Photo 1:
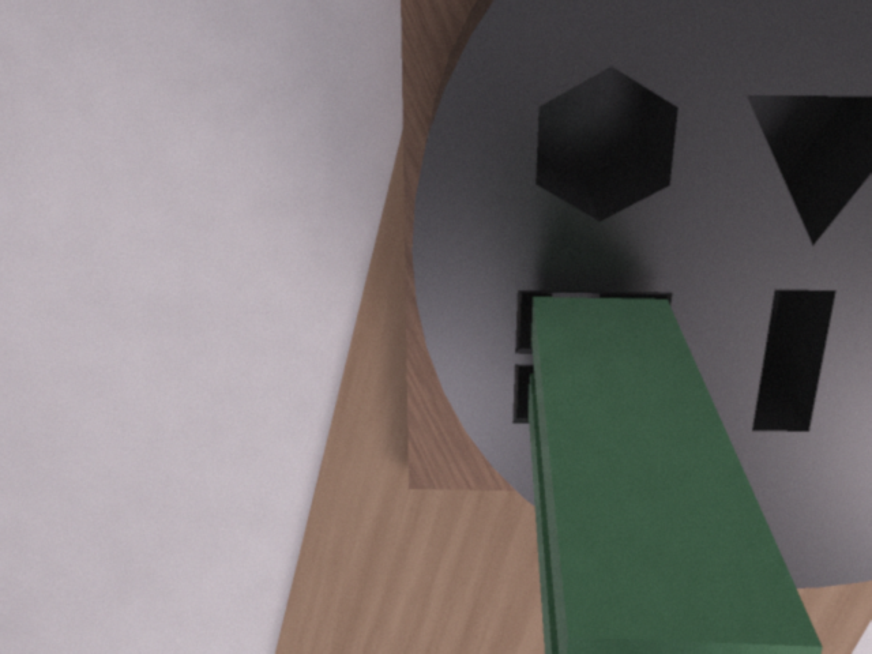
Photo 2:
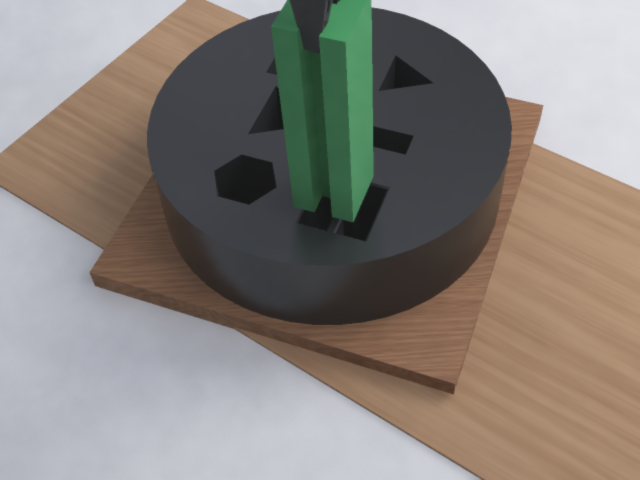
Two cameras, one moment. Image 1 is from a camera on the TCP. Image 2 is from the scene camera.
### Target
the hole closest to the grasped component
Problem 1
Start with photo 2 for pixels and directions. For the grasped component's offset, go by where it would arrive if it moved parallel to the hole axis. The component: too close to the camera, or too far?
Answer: Too far

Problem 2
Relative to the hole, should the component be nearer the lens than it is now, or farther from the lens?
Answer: Nearer

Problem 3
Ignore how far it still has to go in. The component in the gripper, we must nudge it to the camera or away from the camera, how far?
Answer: To the camera, 1.9 mm.

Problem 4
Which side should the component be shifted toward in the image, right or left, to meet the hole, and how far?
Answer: Right, 4.3 mm

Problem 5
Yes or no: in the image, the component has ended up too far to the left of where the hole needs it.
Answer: Yes
